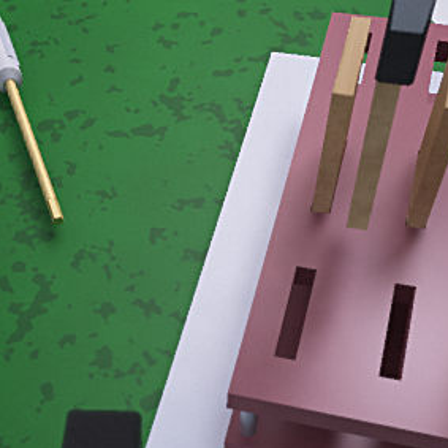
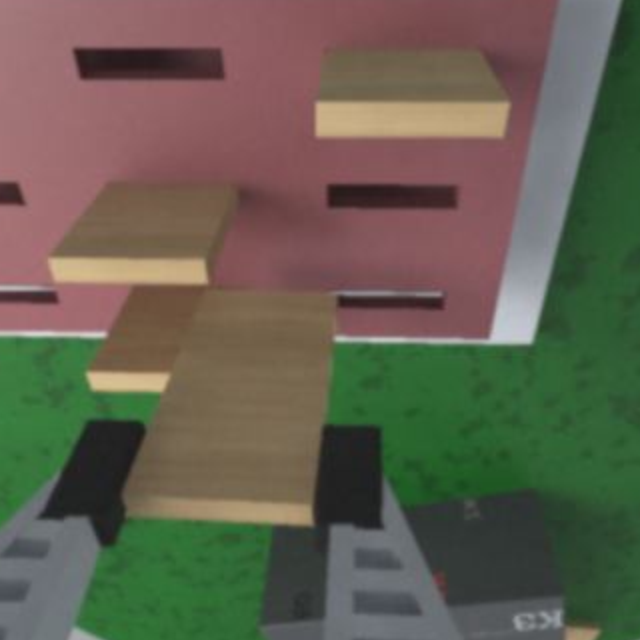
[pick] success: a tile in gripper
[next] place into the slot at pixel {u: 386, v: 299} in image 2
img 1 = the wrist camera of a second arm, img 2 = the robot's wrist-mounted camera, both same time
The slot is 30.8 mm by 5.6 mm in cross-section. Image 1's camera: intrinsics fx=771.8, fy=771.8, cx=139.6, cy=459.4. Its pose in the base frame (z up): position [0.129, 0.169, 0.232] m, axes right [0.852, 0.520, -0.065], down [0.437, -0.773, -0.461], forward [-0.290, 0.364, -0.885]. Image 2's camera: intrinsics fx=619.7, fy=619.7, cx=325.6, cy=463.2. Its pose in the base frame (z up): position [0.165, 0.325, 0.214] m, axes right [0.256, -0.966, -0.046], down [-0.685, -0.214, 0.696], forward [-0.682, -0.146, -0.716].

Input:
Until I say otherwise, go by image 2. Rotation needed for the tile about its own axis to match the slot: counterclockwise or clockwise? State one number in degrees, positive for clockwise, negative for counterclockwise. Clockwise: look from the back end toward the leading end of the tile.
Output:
0
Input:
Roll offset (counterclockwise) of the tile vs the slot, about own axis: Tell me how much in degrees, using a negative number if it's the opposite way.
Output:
0
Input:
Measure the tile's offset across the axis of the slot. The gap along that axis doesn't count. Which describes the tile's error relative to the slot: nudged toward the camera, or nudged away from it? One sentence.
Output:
It's nudged toward the camera.
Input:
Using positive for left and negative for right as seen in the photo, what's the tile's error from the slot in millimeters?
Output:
+27.9 mm
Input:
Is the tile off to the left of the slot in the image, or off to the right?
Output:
It's off to the left.
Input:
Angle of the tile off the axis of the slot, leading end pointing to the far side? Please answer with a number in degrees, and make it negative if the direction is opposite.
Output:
-1
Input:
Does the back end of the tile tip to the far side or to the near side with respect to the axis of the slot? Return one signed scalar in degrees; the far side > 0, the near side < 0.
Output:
1
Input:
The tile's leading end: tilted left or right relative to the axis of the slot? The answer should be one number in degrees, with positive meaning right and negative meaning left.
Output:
1
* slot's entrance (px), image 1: (296, 311)
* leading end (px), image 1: (365, 187)
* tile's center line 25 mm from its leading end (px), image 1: (384, 99)
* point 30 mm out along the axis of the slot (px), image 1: (310, 229)
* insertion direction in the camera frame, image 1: [0.06, 0.46, 0.89]
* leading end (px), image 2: (271, 300)
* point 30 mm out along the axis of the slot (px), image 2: (389, 366)
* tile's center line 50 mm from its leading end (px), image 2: (233, 452)
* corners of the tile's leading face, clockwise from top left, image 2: (205, 288), (337, 292), (337, 312), (208, 308)
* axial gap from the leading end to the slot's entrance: 19.6 mm
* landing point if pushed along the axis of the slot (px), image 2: (280, 261)
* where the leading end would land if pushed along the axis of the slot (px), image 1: (351, 241)
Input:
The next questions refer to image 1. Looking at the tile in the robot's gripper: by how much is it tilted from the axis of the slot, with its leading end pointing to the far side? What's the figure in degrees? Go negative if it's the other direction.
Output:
-2
